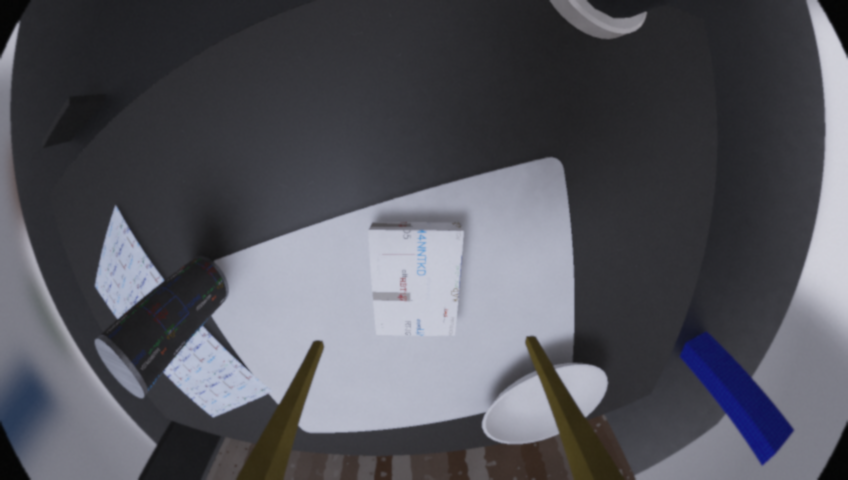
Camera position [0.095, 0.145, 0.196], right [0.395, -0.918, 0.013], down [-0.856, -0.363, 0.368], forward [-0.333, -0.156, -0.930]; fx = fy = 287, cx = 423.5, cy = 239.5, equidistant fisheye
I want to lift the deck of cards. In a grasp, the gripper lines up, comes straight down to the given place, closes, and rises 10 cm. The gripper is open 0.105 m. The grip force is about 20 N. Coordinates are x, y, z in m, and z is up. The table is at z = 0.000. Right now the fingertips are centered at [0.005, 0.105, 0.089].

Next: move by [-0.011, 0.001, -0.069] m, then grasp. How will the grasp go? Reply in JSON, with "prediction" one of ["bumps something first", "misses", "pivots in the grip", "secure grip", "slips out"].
{"prediction": "misses"}
